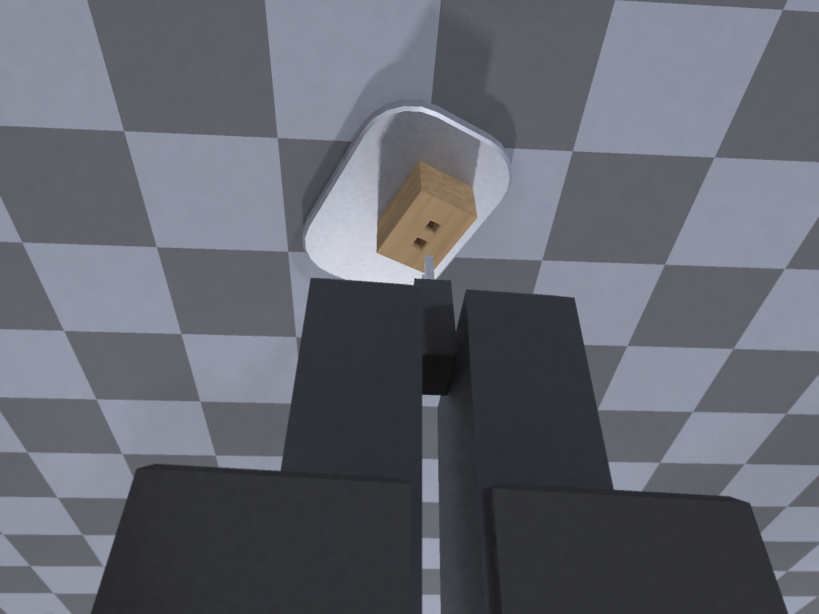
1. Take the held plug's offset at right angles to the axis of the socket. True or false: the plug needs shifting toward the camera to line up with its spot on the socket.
False
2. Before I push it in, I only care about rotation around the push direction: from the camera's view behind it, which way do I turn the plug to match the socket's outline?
Clockwise
